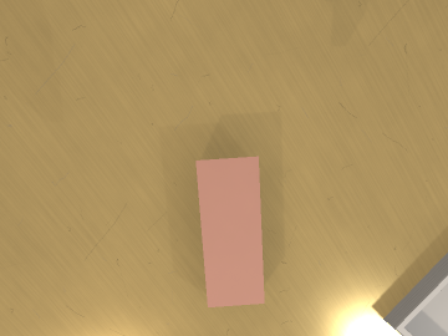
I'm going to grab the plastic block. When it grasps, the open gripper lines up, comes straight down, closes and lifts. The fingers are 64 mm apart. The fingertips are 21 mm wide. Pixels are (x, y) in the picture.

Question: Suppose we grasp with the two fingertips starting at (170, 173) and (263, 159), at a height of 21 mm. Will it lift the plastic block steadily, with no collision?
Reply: Yes
